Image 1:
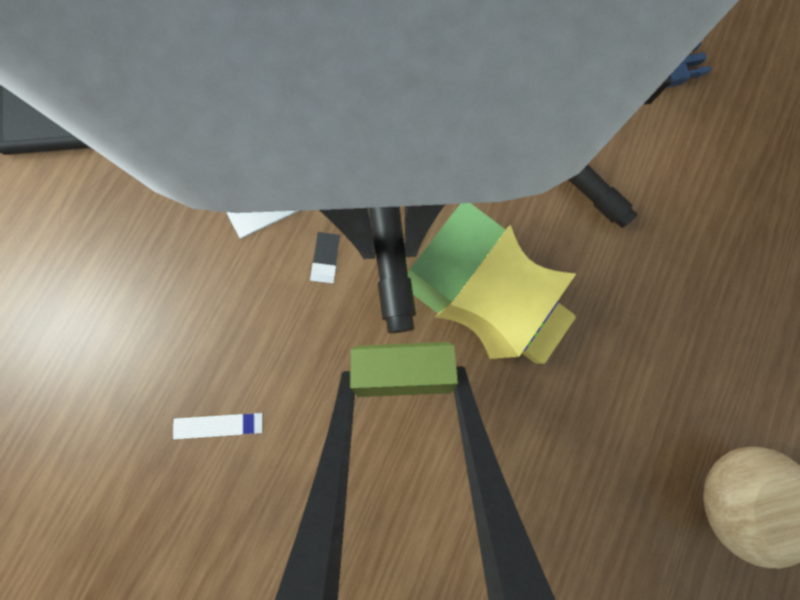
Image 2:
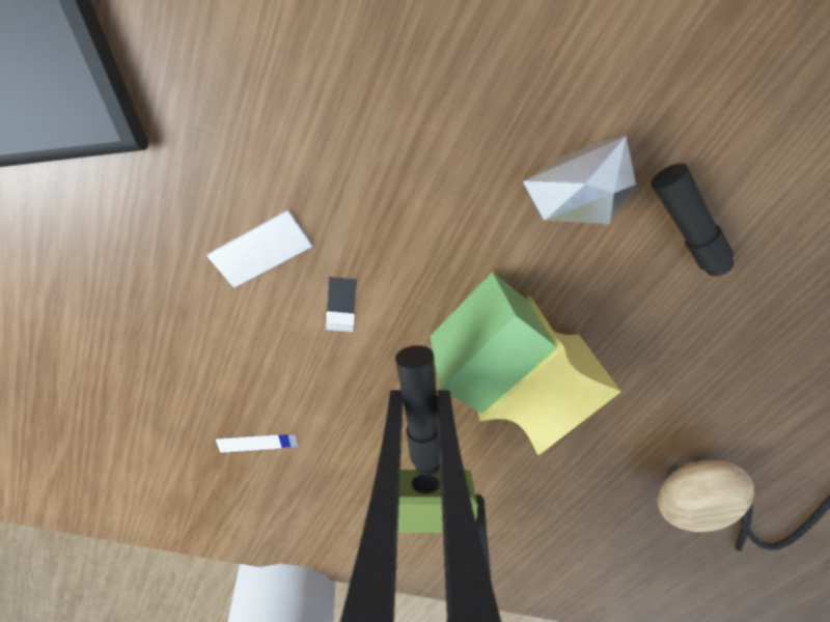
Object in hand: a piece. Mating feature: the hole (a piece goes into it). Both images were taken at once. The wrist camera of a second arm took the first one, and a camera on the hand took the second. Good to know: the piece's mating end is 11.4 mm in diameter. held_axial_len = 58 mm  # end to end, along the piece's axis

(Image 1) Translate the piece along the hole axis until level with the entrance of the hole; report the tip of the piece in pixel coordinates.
(402, 350)
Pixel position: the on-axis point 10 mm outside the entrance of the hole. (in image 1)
(398, 326)
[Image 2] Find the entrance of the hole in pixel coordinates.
(425, 483)
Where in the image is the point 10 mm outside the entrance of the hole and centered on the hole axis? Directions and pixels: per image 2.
(425, 464)
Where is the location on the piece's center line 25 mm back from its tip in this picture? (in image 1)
(393, 273)
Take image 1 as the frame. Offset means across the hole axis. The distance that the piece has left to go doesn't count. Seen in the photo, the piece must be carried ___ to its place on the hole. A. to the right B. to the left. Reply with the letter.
B
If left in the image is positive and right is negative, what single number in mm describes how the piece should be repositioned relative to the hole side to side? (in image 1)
+1.1 mm
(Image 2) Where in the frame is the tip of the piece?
(428, 464)
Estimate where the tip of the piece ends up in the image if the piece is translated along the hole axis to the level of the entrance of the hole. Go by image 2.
(428, 480)
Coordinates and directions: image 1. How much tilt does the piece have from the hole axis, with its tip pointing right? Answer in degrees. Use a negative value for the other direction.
6
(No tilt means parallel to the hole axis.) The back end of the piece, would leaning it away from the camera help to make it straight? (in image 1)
Yes
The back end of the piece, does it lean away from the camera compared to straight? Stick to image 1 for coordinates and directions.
No
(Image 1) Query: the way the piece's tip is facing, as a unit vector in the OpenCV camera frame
[0.14, 0.98, -0.15]
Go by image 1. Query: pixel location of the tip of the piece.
(401, 331)
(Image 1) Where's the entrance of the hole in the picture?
(399, 349)
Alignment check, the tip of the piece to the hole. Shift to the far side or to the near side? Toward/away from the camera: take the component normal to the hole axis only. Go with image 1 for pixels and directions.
Near side
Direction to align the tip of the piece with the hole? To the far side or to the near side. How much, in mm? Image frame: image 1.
1.8 mm to the near side
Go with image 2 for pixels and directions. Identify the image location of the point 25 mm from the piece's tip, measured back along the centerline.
(422, 422)
